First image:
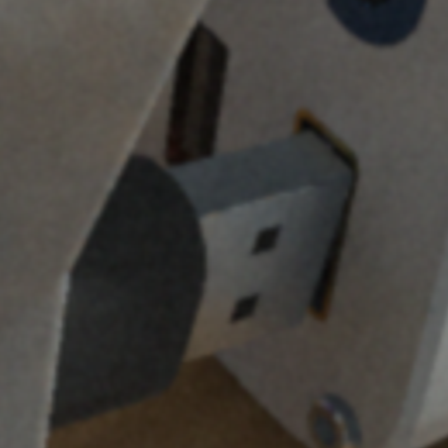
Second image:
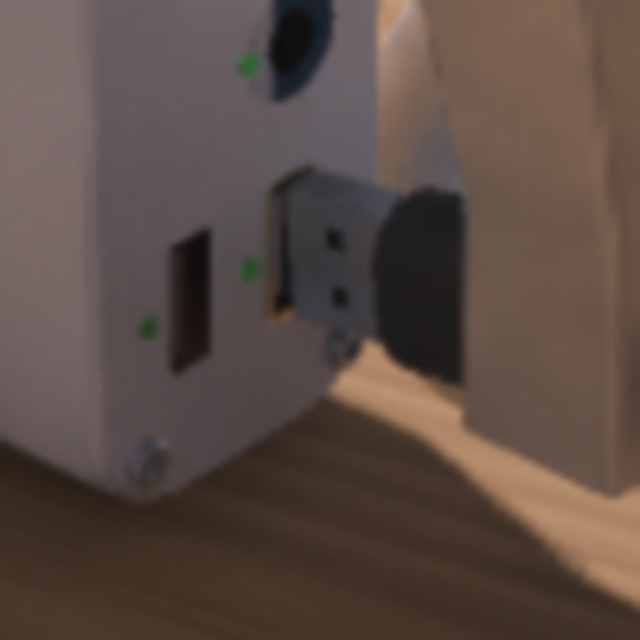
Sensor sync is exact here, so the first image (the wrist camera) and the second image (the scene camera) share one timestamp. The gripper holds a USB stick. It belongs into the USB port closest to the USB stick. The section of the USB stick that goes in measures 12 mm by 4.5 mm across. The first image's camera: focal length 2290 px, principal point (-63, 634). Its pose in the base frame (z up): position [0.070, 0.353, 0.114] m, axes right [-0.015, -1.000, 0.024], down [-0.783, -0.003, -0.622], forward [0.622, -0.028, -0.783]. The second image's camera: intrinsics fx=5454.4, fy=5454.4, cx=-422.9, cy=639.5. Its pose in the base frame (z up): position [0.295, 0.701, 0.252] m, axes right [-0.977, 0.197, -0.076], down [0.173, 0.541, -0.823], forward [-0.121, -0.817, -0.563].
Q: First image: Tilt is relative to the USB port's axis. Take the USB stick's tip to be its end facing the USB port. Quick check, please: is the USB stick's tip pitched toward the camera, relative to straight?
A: No
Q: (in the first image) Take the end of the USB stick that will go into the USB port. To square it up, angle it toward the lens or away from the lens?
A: Toward the lens
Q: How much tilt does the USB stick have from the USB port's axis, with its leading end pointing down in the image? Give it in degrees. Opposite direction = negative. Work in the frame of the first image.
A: 5
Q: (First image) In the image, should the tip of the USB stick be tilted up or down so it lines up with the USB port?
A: up
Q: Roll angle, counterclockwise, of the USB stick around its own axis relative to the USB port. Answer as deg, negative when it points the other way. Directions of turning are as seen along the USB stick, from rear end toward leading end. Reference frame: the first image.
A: -1
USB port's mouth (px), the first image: (312, 217)
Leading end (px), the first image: (308, 229)
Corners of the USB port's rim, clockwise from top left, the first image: (302, 112), (355, 160), (322, 317), (273, 270)
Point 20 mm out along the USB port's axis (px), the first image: (39, 333)
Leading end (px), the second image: (305, 243)
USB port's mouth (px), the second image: (291, 243)
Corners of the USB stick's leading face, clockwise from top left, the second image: (281, 186), (318, 167), (329, 298), (292, 318)
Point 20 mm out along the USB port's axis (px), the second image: (479, 324)
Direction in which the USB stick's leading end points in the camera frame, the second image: [-0.64, -0.28, 0.71]
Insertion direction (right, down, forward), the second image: [-0.67, -0.38, 0.64]
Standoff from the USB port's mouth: 0.9 mm
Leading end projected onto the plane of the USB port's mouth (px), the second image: (297, 239)
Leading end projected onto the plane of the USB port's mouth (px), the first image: (319, 224)
